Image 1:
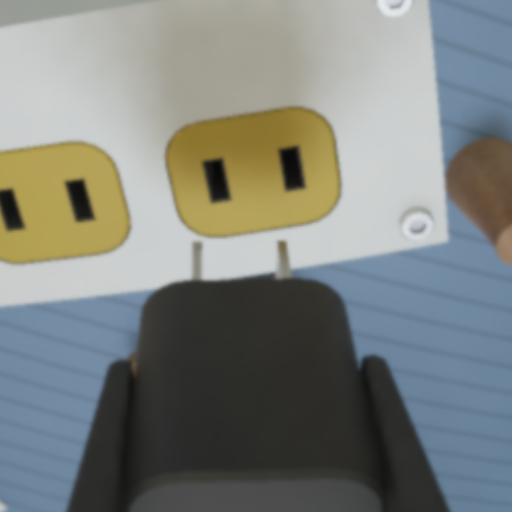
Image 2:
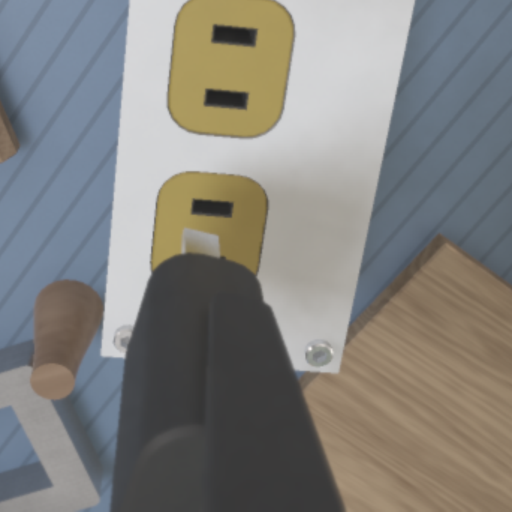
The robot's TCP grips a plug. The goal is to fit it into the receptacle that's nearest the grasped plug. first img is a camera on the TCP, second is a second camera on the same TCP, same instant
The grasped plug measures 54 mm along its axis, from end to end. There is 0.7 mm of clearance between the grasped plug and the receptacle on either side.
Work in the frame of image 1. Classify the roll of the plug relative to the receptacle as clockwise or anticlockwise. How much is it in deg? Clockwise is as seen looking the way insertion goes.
clockwise, 10°

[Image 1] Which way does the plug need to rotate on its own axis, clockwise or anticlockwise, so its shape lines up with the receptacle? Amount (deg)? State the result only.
anticlockwise, 10°

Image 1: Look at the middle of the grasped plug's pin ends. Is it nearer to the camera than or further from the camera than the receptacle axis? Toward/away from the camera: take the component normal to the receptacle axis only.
further

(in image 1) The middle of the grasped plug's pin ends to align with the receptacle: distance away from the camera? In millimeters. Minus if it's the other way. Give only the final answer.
-4.8

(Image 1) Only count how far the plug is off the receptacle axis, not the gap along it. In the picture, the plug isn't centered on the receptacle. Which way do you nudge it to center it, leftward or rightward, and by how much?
Rightward, 3.2 mm

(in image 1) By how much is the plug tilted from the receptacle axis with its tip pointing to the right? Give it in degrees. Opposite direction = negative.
0

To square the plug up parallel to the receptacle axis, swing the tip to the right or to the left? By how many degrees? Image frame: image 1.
0°

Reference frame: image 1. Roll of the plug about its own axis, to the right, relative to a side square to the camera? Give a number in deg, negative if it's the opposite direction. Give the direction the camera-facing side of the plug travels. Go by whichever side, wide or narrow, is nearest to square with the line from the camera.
3

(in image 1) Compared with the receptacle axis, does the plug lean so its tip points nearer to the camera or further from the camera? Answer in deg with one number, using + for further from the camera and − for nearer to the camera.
0

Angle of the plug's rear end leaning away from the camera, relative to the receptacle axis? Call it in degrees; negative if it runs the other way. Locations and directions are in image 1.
0
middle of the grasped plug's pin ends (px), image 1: (239, 256)
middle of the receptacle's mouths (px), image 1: (254, 175)
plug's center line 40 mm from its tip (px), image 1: (250, 443)
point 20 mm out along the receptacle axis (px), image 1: (259, 240)
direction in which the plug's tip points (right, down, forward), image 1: [-0.03, -0.33, 0.95]
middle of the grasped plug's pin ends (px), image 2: (190, 263)
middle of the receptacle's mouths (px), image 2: (208, 235)
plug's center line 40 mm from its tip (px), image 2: (195, 435)
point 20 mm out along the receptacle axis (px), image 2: (213, 293)
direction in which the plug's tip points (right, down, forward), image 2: [-0.03, -0.33, 0.95]
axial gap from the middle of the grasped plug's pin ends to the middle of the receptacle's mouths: 16.8 mm
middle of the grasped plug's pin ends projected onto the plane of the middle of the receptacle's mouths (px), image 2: (189, 218)
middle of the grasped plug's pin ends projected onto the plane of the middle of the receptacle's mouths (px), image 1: (237, 201)
